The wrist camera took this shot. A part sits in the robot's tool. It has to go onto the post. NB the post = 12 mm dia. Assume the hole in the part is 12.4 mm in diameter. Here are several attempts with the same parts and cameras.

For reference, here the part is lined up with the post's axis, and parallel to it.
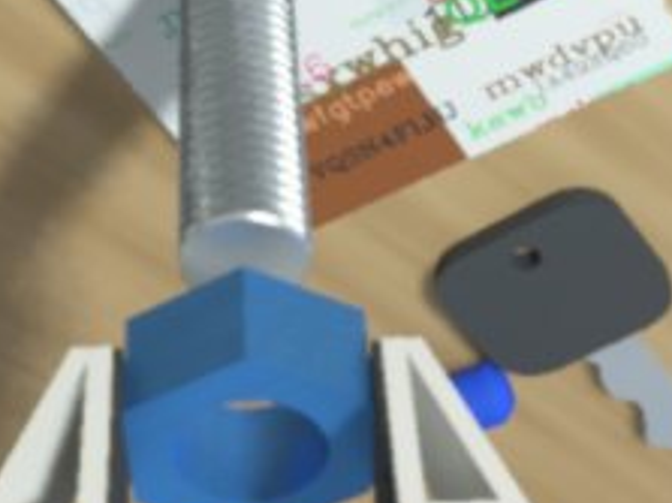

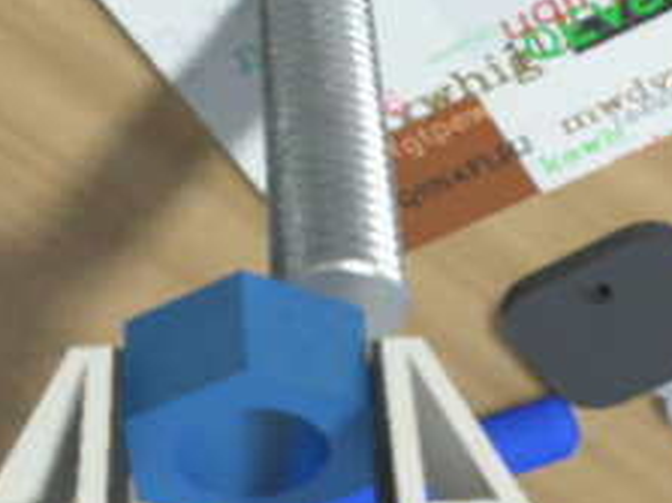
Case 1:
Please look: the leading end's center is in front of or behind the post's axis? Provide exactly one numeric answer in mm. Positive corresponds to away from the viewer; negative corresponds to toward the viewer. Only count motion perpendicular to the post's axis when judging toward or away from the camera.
-1.1

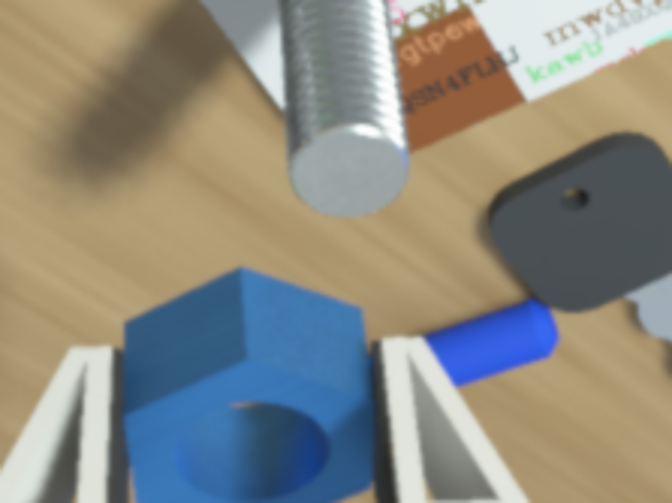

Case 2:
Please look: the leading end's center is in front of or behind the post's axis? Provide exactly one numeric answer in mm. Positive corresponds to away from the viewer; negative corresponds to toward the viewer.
-5.3

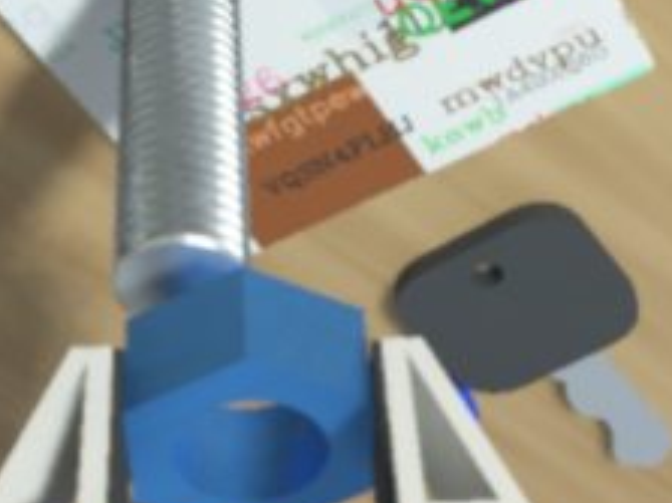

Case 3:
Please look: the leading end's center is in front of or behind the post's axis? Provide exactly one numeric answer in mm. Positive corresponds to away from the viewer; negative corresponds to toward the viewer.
2.0

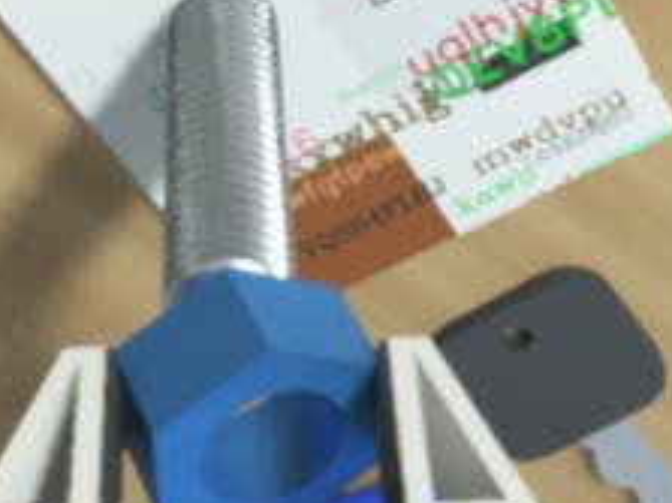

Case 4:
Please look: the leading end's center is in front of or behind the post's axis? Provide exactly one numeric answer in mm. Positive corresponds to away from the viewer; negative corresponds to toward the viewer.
-1.7

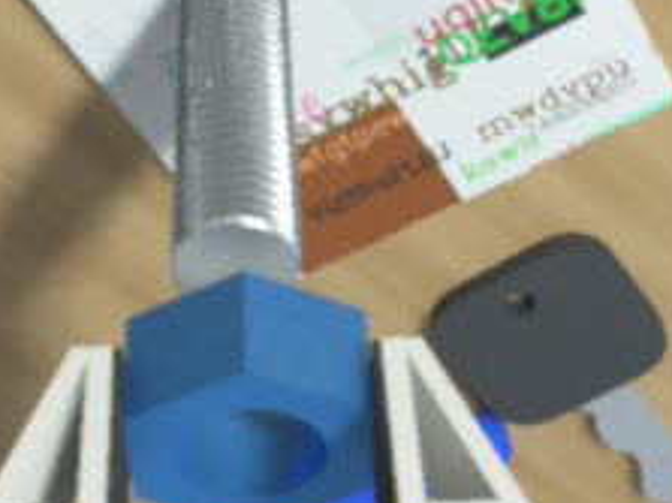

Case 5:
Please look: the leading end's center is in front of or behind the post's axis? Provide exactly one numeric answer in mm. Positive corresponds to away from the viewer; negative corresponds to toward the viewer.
-2.6

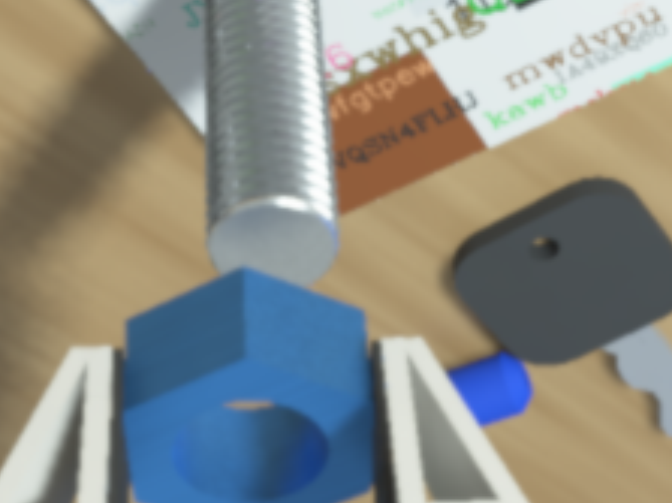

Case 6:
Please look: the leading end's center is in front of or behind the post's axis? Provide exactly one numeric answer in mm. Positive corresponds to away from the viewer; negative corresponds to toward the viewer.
0.1

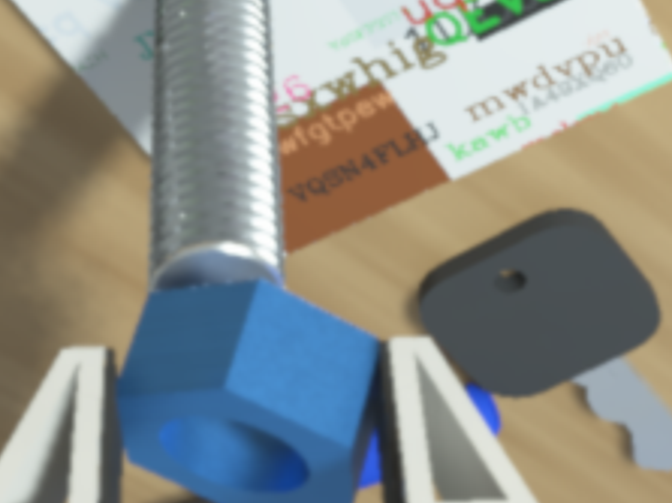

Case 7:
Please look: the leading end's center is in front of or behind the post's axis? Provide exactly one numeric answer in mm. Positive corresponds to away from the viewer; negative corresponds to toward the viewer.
-0.8
